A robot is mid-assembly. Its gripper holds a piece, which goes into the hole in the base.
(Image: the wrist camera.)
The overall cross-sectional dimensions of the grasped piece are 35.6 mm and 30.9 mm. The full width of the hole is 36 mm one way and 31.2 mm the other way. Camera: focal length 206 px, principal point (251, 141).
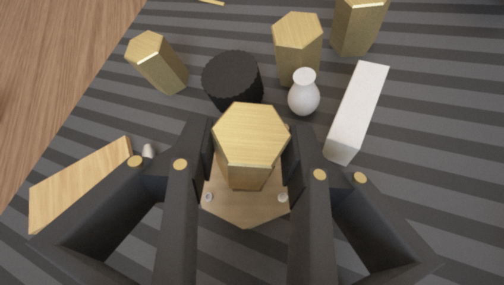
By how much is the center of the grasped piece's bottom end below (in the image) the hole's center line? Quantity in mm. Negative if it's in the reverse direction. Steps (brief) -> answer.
Lower end at (245, 164), hole at (247, 167)
Gap along the axis ≈ 6.4 mm
Pushed straight in, it lands at (247, 167)
Its miss has a component of 0.0 px toward the top of the picture
Scale that way ≈ 1.49 px/mm
Offset = 0.0 / 1.49 = 0.0 mm
Final answer: 0.0
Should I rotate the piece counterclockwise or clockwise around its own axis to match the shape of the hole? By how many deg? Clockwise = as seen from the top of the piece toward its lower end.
Counterclockwise, 1°
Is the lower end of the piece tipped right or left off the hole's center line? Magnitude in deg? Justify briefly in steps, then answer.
Lower end at (245, 164)
30 mm back along its center line: (249, 145)
If it were straight, that would be at (230, 148)
The difference has a component of 17.5 px right
At about 1.97 px/mm, that's 17.5 / 1.97 = 8.9 mm
Its top leans asin(8.9 / 30) = 17° that way, so its lower end points left
Final answer: Left, 17°
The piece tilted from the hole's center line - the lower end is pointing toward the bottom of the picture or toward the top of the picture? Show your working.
Lower end at (245, 164)
30 mm back along its center line: (249, 145)
If it were straight, that would be at (230, 148)
The difference has a component of 2.8 px toward the top of the picture
At about 1.91 px/mm, that's 2.8 / 1.91 = 1.5 mm
Its top leans asin(1.5 / 30) = 3° that way, so its lower end points toward the bottom of the picture
Final answer: Down
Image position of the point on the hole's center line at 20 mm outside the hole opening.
(239, 158)
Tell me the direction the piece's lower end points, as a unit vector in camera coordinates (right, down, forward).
[-0.09, 0.42, 0.90]
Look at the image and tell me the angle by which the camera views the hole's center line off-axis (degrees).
20°
